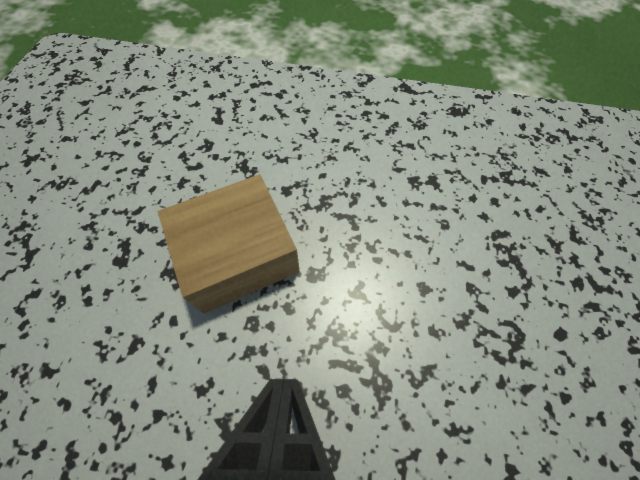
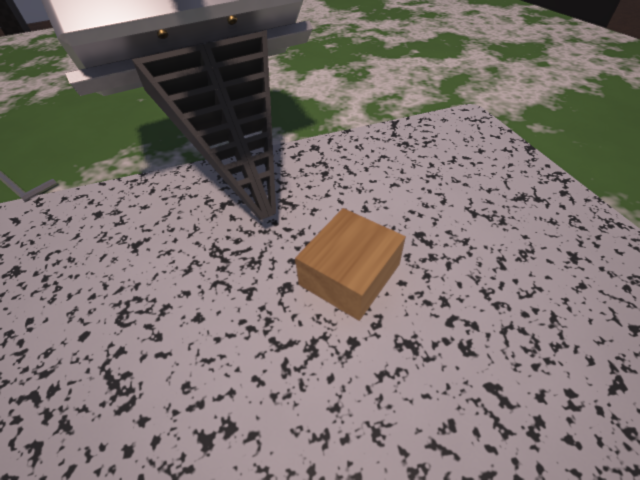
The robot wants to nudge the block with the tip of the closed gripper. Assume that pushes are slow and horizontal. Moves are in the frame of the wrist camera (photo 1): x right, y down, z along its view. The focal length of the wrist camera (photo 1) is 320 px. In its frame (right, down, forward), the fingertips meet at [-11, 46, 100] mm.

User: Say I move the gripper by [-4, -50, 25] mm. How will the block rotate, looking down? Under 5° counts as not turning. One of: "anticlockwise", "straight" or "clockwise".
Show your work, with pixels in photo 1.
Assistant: The push goes from [284, 387] to [281, 231].
In photo 1, it goes mostly up.
The center of mass is at [232, 243].
The push's line passes right of the center of mass.
Pushing up, right of the center of mass, turns it counterclockwise.
Answer: anticlockwise

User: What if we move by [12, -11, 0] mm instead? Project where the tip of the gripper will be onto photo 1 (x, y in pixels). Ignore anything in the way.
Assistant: [322, 354]
